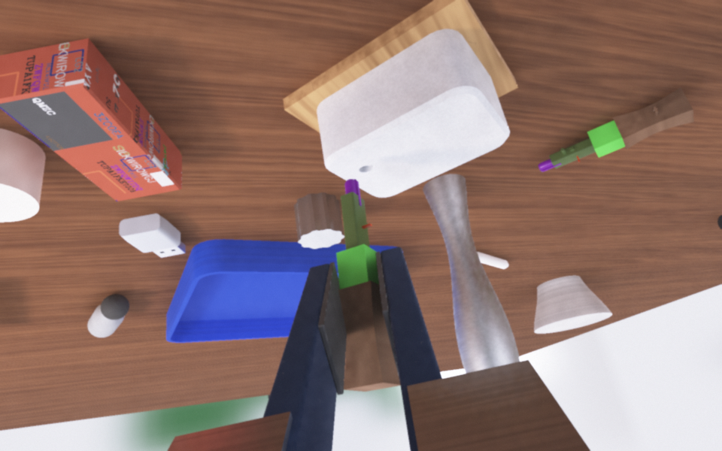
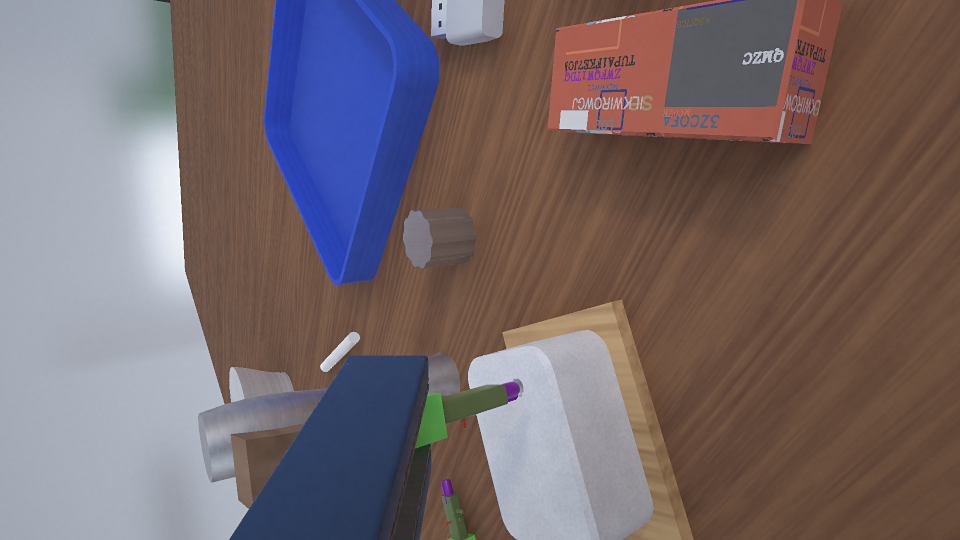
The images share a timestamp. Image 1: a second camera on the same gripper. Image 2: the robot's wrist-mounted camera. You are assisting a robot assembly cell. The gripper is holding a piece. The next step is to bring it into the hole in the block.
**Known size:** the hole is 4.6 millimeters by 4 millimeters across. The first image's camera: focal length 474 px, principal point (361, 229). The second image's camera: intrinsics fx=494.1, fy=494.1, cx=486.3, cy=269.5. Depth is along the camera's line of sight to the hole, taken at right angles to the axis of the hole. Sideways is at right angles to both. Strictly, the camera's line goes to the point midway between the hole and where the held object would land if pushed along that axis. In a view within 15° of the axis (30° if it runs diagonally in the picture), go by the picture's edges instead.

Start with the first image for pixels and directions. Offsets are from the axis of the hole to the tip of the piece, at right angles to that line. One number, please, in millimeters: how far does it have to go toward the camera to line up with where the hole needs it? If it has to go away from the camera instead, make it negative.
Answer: -7.1 mm

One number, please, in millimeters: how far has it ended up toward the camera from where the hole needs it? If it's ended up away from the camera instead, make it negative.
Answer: +7.1 mm

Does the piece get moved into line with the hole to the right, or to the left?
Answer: right

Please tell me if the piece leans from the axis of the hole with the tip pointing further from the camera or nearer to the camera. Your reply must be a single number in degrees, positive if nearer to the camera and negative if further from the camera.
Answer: -1

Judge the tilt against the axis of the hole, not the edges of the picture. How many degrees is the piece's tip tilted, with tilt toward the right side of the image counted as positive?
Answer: 3°

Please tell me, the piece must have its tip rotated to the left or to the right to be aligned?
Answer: To the left.
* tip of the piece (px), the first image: (350, 181)
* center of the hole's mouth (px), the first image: (365, 169)
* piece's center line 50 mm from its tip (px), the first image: (370, 356)
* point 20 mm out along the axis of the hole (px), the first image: (376, 227)
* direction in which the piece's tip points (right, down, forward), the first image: [-0.11, -0.90, 0.42]
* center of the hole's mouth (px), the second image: (517, 386)
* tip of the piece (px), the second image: (516, 388)
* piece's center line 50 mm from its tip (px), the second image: (289, 456)
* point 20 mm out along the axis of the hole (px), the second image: (450, 409)
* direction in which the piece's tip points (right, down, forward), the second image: [0.78, -0.07, 0.63]
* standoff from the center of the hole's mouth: 7.2 mm
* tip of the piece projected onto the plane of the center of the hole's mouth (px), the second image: (539, 380)
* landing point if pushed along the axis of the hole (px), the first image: (346, 160)

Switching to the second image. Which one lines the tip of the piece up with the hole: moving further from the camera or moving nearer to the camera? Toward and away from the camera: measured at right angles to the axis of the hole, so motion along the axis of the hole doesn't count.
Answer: further

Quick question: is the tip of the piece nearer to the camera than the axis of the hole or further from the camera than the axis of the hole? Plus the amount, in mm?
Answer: nearer, 8.7 mm
